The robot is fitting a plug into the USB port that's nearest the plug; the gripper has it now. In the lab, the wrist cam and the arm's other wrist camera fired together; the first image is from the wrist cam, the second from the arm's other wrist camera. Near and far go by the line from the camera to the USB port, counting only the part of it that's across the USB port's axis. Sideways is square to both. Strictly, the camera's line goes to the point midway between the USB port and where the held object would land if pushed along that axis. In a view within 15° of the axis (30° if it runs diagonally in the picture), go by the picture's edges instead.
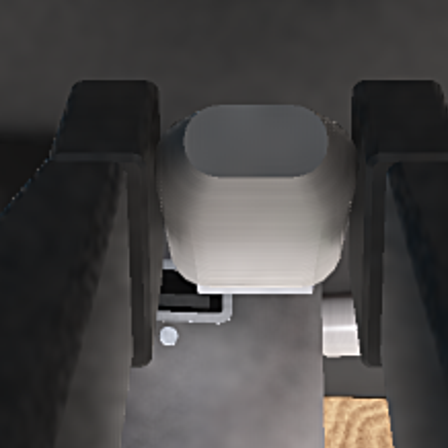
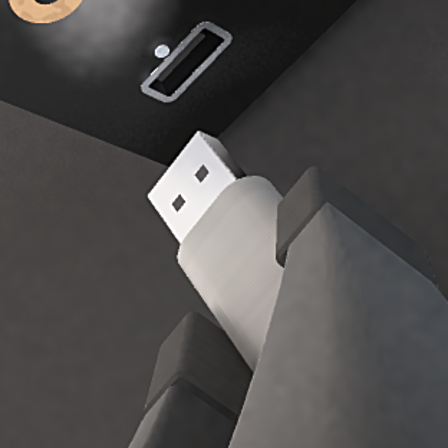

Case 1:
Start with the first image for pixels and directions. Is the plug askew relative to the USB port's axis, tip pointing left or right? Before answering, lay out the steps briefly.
Tip at [255, 273]
30 mm back along its center line: [255, 191]
If it were straight, that would be at [312, 189]
The difference has a component of 48.6 px left
At about 11.69 px/mm, that's 48.6 / 11.69 = 4.2 mm
Its tail end leans asin(4.2 / 30) = 8° that way, so its tip points right
So: Right

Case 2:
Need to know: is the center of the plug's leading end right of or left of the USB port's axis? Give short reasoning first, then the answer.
Tip at [255, 273], USB port at [169, 290]
Gap along the axis ≈ 14.7 mm
Pushed straight in, it lands at [233, 304]
Its miss has a component of 63.2 px right
Scale that way ≈ 8.81 px/mm
Offset = 63.2 / 8.81 = 7.2 mm
So: Right

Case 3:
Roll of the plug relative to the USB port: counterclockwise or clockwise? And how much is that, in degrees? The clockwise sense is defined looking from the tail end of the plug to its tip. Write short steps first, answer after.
Across its tip, its midline runs from [197, 273] to [312, 273]
Matched to the USB port, that would run from [197, 273] to [312, 273]
So it's rolled about 0°
So: 0 degrees
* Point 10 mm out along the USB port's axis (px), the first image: [179, 269]
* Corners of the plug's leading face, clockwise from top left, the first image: [198, 252], [312, 252], [312, 294], [197, 294]
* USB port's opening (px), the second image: [186, 63]
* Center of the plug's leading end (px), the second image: [182, 167]
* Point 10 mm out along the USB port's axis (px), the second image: [211, 111]
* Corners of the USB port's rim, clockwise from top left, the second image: [203, 26], [226, 39], [169, 97], [147, 86]
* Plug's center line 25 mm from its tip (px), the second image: [272, 287]
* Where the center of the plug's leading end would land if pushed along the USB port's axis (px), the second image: [146, 95]
